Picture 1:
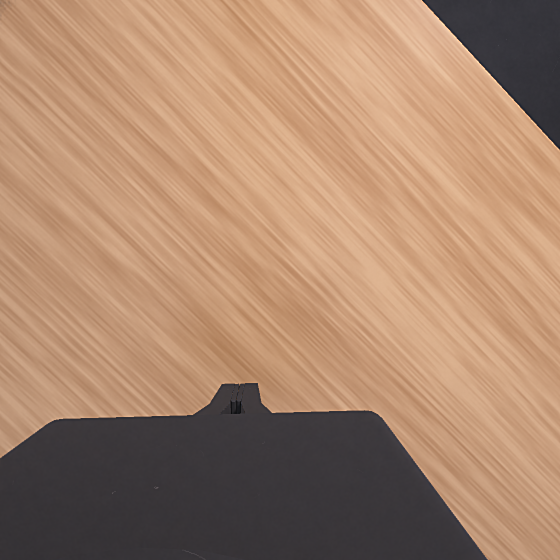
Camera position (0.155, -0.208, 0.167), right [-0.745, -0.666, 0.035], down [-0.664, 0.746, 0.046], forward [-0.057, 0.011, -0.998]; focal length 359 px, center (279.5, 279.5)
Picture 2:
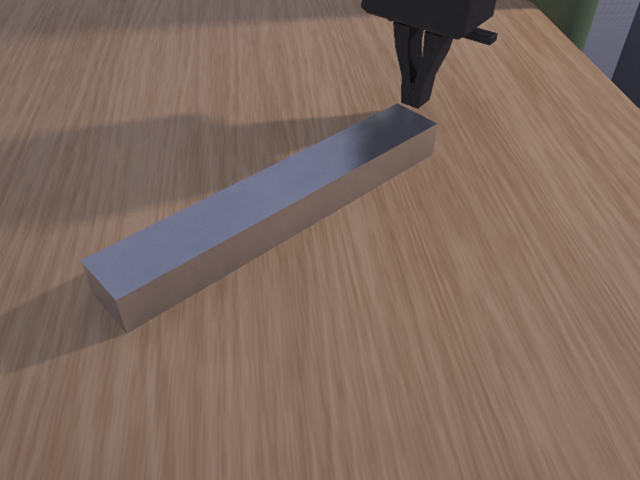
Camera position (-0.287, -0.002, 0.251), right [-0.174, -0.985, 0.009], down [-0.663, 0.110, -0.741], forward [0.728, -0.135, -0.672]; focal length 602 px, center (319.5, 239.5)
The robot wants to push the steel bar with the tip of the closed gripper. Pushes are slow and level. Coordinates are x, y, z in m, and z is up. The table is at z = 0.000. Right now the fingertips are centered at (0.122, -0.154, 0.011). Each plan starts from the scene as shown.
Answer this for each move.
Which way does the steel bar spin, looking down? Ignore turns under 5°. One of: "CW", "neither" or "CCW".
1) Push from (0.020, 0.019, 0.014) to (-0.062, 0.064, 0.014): CCW
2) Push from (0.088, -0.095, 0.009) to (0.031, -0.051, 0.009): CW
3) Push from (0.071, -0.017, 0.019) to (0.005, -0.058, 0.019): CW
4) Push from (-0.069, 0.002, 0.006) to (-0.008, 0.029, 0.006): CW
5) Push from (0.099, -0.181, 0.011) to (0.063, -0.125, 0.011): neither
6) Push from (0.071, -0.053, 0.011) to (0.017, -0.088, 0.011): CW
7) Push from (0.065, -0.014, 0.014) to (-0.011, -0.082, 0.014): CW
